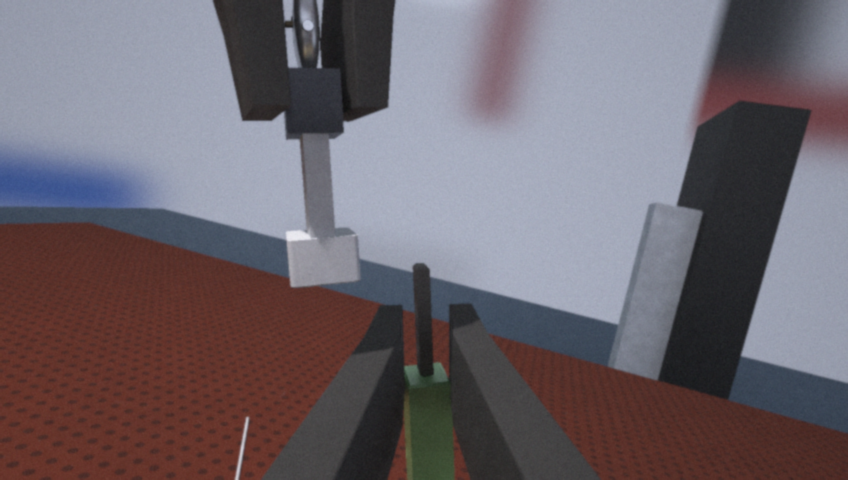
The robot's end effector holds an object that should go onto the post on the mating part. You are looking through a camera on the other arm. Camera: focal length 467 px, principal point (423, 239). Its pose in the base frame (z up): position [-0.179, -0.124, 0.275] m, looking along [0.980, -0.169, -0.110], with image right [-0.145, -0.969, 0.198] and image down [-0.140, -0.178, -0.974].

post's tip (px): (420, 264)
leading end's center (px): (323, 276)
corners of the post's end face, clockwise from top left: (415, 263), (423, 262), (426, 265), (418, 266)
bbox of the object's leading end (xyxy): [289, 266, 361, 289]
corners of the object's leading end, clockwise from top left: (289, 272), (350, 266), (361, 281), (291, 289)
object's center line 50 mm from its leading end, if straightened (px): (304, 13)
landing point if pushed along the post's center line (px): (324, 291)
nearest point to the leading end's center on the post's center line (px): (420, 252)
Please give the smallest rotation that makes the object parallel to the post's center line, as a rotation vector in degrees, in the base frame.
[0, 0, 0]
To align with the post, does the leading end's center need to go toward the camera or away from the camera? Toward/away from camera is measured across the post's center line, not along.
away
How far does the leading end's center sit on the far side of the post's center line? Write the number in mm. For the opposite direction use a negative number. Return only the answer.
-21
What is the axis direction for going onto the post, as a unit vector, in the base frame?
[0.00, -0.24, -0.97]
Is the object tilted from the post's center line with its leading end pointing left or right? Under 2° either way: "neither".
neither
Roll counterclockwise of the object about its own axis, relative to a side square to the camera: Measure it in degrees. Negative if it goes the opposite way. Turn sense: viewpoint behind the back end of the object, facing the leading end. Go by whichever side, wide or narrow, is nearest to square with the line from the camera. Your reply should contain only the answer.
4.1
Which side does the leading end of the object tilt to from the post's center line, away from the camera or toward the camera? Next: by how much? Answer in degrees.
0.0°
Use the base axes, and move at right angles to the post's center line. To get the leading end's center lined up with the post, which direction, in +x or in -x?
+x
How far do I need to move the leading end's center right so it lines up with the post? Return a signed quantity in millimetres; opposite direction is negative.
22
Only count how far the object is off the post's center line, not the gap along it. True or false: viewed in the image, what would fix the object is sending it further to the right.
True
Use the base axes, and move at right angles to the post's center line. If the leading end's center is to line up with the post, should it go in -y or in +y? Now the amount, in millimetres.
-y, 22 mm
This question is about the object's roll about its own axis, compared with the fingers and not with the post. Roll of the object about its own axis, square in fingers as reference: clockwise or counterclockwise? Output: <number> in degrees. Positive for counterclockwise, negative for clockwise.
-8.6
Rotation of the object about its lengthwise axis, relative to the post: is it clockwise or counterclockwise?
counterclockwise
